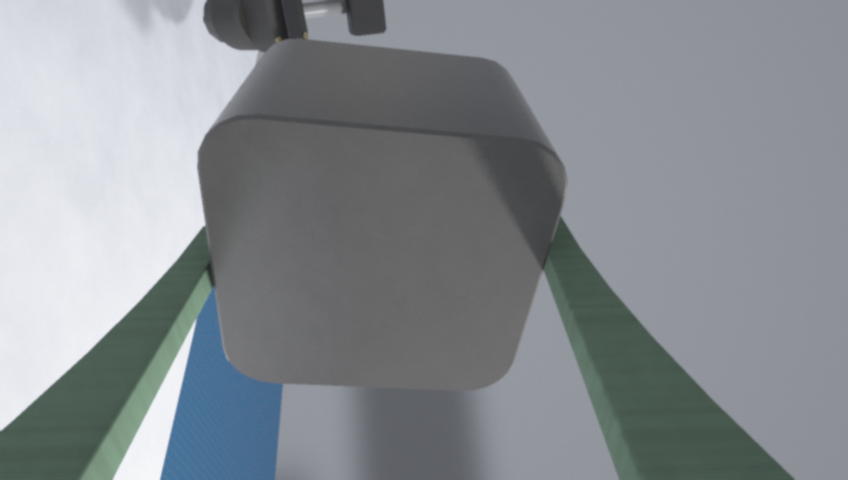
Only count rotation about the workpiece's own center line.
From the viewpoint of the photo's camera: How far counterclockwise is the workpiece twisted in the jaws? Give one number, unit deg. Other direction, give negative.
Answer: -8

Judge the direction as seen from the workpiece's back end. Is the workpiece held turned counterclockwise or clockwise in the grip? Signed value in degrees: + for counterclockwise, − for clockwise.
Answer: -8

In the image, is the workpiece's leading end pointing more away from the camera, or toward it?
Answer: Away

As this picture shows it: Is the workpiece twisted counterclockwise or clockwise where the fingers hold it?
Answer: Clockwise

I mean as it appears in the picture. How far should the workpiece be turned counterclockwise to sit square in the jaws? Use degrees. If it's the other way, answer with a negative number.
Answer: +8
